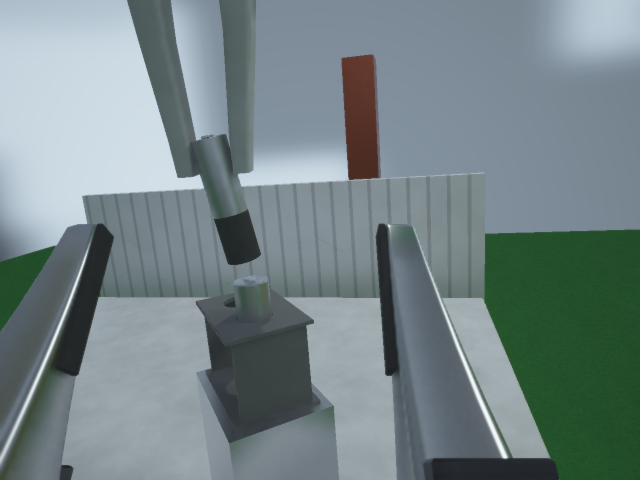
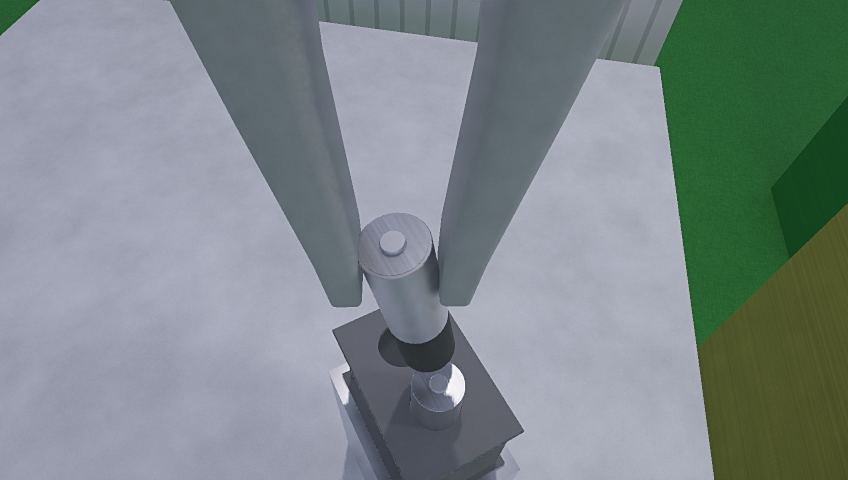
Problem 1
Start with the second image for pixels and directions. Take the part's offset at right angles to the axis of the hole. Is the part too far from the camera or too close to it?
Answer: Too close to the camera, by 13.8 mm.
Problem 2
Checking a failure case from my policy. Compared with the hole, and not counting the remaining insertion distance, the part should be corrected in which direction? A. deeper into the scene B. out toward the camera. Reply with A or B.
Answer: A
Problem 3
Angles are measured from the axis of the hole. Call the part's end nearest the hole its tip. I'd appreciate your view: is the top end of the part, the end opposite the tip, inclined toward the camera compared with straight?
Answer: Yes
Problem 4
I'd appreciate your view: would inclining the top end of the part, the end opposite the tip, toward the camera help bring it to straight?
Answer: No
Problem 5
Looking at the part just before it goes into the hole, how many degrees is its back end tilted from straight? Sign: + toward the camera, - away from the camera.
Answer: +4°
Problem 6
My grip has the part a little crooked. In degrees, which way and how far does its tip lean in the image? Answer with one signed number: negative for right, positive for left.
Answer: -9°
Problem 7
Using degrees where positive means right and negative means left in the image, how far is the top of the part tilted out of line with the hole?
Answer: -9°
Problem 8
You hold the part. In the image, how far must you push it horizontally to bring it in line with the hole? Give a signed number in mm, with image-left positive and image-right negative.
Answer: +9.2 mm
